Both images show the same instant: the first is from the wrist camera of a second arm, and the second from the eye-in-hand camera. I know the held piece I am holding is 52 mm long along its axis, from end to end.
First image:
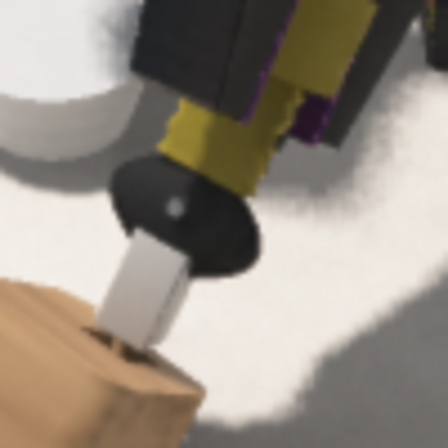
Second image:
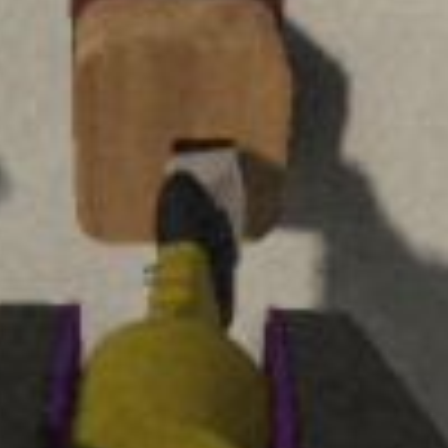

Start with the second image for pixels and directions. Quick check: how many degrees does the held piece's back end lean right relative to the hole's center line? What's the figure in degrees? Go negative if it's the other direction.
-8
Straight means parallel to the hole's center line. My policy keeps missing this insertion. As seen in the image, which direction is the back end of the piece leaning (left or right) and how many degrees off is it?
Left, 8 degrees
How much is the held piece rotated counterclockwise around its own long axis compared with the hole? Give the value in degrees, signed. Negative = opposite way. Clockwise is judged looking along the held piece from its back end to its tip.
14
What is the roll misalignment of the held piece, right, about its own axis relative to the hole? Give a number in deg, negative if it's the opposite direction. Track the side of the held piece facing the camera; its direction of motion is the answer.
-14
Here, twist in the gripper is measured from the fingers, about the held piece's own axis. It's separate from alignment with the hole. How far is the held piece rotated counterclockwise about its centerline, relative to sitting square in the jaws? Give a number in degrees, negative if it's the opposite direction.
13
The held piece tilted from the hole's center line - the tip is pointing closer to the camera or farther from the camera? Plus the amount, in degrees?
Farther, 1 degree
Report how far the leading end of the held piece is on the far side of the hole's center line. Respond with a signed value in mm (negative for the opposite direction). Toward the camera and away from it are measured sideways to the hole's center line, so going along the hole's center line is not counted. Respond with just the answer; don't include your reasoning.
-0.1
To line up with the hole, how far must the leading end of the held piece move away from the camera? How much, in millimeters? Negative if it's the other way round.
0.1
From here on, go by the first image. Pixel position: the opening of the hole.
[120, 346]
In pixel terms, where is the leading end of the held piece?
[128, 332]
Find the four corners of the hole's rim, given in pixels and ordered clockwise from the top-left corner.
[80, 327], [114, 331], [160, 366], [128, 362]
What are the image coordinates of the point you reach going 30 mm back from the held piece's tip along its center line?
[226, 129]
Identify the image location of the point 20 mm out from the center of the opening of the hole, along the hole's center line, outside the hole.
[195, 215]
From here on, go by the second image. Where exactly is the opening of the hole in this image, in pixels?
[207, 170]
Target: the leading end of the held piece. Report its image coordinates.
[208, 178]
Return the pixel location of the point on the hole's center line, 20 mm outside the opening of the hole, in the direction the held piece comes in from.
[217, 264]
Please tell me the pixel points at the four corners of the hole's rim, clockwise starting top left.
[173, 140], [243, 140], [239, 199], [172, 198]
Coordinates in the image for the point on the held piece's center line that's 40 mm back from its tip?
[176, 402]
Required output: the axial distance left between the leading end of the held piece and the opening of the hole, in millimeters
2.2 mm
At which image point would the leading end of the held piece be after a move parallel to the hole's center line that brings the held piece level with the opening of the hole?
[207, 169]
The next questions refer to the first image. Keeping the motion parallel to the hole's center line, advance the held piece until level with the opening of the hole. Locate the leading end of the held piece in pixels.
[120, 346]
